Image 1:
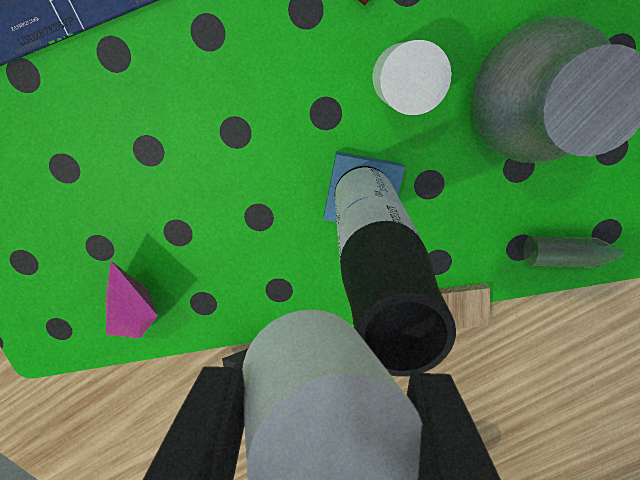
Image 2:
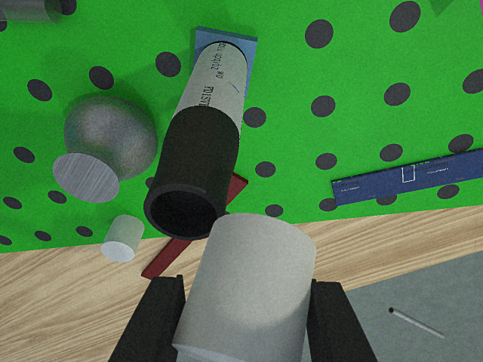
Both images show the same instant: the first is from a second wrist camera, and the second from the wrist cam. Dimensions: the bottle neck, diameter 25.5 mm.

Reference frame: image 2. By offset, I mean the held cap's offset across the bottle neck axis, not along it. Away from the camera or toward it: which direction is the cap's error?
Toward the camera.
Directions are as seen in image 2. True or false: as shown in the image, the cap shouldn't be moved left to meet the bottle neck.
False
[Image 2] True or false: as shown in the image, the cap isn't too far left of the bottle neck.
True
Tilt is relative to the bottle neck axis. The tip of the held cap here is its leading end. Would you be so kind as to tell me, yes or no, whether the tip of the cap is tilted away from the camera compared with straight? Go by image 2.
No
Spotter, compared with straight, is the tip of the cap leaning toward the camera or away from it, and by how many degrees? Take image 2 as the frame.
Toward the camera, 15°
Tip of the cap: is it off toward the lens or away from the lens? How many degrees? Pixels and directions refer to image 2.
Toward the lens, 15°
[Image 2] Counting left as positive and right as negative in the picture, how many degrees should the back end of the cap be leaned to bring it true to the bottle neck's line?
-10°
